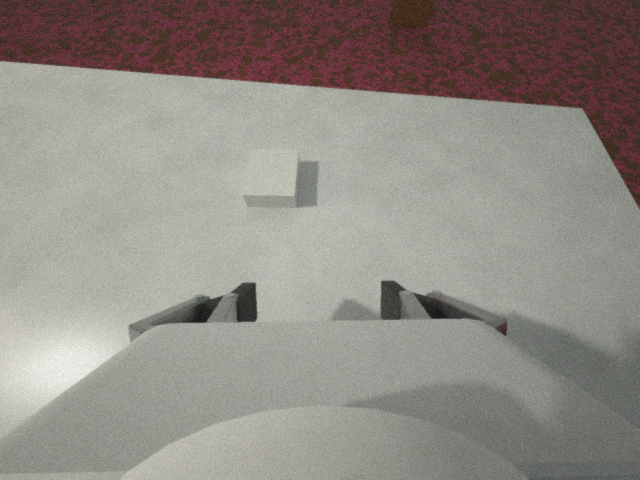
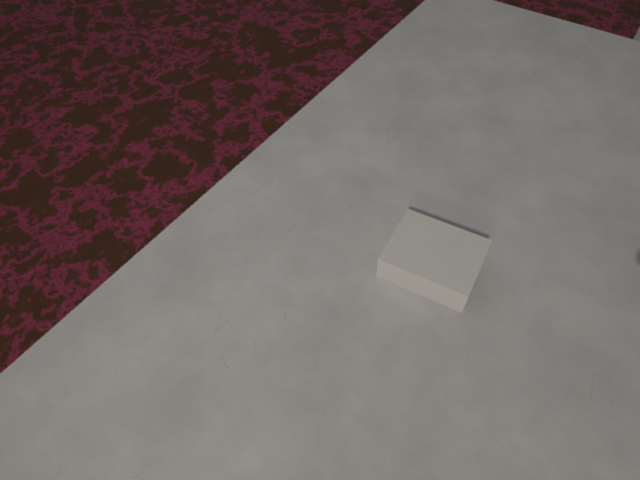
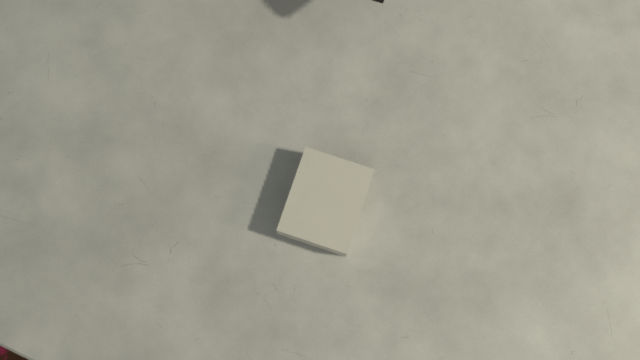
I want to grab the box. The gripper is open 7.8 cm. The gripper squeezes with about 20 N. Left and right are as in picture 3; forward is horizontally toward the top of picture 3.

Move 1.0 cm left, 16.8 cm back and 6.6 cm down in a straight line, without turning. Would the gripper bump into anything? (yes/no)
yes
